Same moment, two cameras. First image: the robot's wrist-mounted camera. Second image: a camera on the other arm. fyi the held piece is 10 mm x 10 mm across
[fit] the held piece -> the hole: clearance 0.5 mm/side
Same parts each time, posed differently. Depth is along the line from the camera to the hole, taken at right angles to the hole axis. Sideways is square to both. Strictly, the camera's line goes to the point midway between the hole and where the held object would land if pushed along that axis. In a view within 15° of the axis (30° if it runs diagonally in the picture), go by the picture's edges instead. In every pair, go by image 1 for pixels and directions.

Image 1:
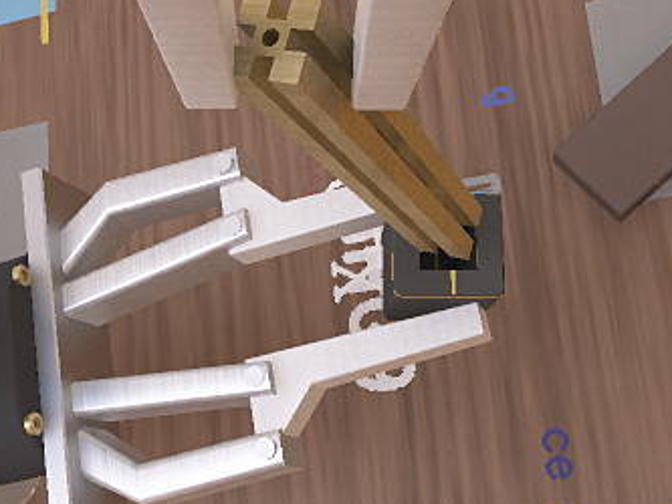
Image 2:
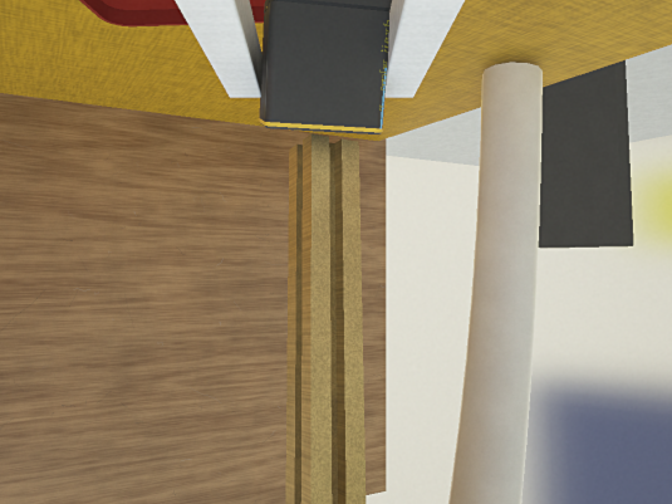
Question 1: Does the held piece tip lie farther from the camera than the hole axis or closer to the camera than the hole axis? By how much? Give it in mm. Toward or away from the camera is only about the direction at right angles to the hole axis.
Farther, 1.3 mm
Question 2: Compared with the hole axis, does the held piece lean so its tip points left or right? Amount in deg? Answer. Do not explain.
Right, 20.6°
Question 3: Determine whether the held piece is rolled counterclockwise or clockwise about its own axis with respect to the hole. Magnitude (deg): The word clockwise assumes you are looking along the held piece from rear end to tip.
Clockwise, 17.0°
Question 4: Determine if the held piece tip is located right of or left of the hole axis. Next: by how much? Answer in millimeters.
Left, 0.9 mm
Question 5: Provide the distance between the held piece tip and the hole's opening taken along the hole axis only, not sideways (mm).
3.2 mm

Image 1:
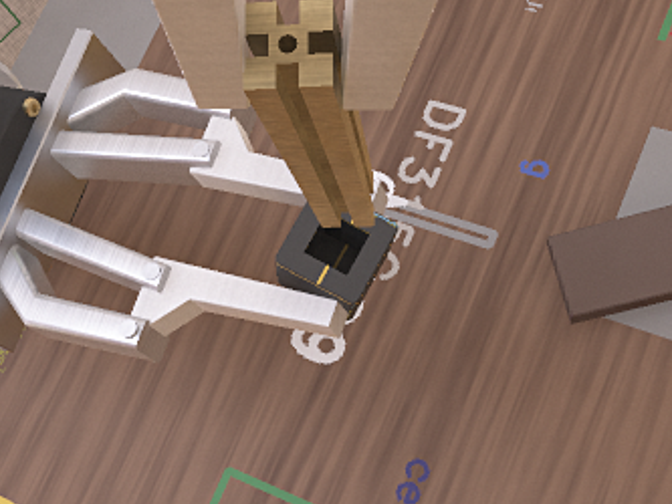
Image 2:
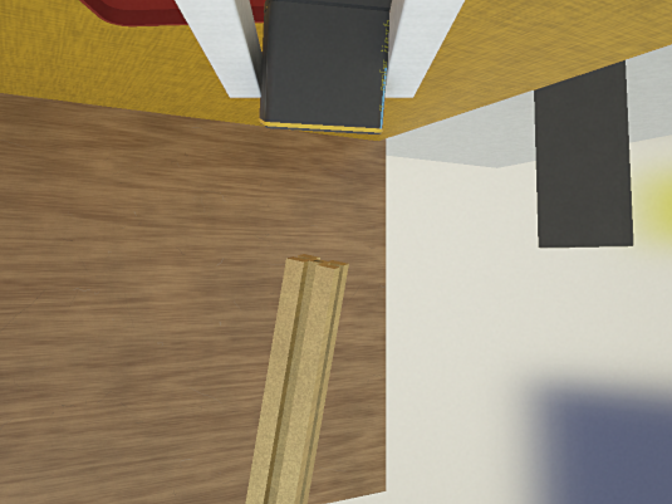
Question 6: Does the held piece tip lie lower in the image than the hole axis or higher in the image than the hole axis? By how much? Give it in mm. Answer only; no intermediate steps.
Higher, 1.8 mm
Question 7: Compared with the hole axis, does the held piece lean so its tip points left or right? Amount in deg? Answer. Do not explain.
Right, 7.9°
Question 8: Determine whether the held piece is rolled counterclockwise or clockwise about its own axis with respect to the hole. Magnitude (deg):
Counterclockwise, 28.5°
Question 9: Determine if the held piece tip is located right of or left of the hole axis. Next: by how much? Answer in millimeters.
Right, 1.1 mm
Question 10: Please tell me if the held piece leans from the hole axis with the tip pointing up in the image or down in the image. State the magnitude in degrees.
Up, 3.5°
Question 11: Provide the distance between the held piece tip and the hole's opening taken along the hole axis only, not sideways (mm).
26.3 mm

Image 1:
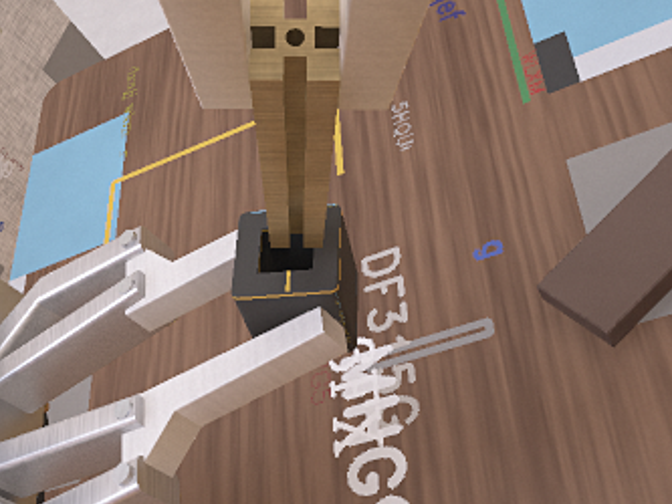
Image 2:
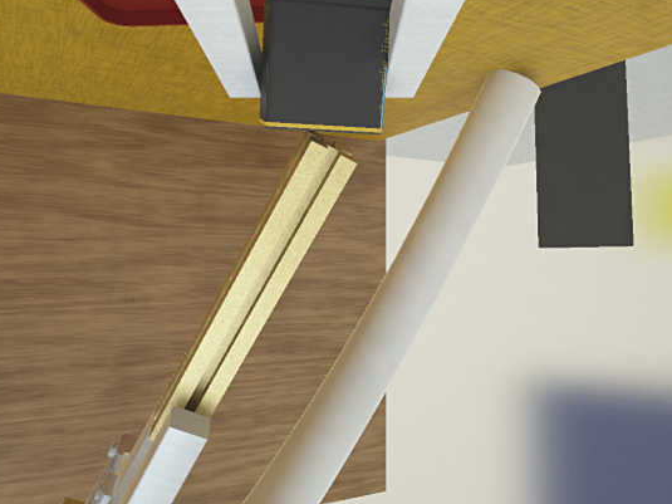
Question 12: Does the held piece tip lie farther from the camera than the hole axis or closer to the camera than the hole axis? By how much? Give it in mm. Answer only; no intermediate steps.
Farther, 2.7 mm
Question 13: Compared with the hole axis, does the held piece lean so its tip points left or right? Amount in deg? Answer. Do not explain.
Left, 4.2°
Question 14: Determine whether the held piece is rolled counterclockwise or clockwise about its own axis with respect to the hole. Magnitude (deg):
0.0°
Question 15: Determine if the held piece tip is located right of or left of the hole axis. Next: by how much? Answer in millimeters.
Right, 3.5 mm
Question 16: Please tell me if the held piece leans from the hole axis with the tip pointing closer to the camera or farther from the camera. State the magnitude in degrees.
Farther, 26.0°
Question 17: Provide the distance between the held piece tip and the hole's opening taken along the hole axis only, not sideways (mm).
3.1 mm

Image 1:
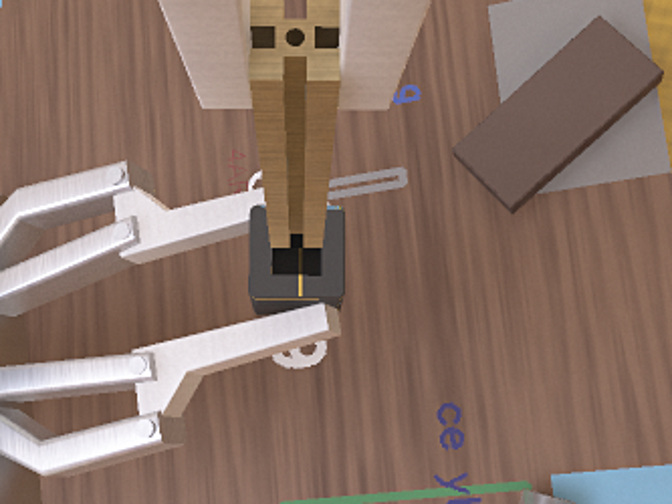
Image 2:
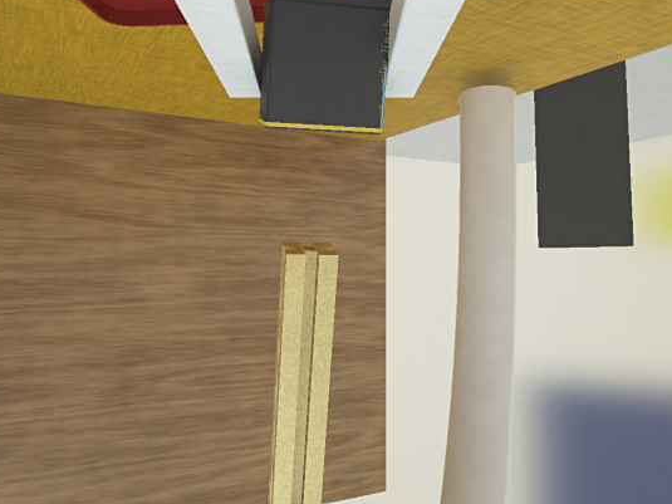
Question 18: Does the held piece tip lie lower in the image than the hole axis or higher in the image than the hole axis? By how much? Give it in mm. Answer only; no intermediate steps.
0.0 mm
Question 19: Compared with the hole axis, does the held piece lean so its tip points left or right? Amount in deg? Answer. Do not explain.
0.0°
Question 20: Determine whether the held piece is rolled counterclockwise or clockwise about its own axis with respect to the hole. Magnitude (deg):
0.0°
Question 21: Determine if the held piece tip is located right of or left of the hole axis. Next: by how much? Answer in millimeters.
0.0 mm
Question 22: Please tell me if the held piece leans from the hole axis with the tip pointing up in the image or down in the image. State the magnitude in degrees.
0.0°
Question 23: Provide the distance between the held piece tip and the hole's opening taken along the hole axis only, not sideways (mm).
23.6 mm

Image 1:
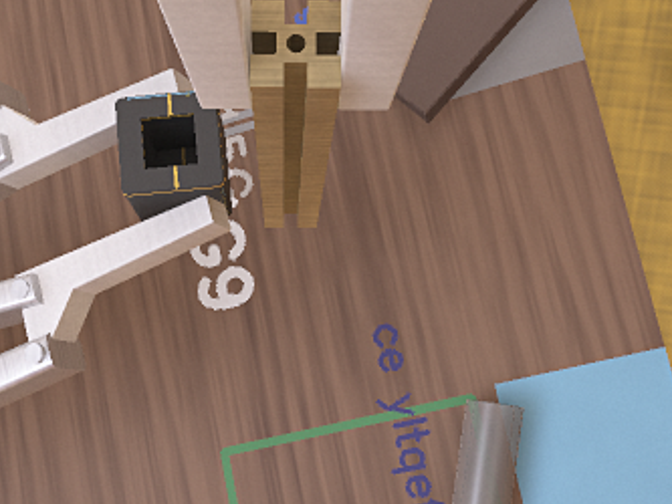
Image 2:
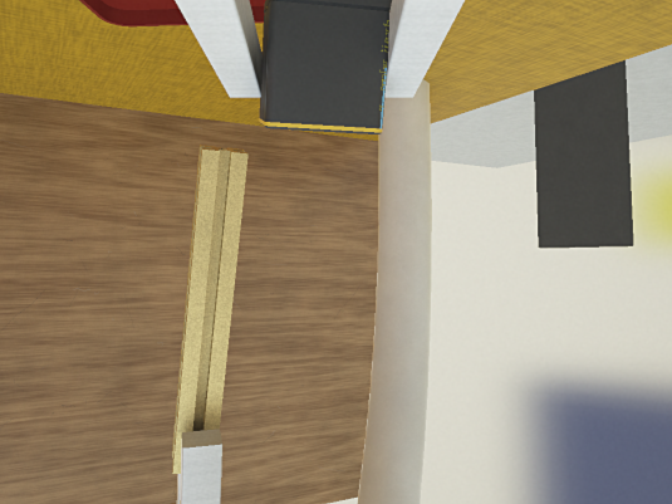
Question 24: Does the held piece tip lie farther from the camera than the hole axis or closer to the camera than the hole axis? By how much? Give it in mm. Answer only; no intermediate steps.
Closer, 20.5 mm
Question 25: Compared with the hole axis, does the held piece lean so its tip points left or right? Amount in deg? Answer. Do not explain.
Left, 0.1°
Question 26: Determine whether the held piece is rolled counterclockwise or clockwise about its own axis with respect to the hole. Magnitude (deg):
Clockwise, 6.3°
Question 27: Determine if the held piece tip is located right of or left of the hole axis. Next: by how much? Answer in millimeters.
Right, 20.8 mm
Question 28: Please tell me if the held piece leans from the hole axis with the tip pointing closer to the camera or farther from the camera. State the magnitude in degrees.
Farther, 3.6°
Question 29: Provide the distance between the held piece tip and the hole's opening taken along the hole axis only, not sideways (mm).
6.8 mm
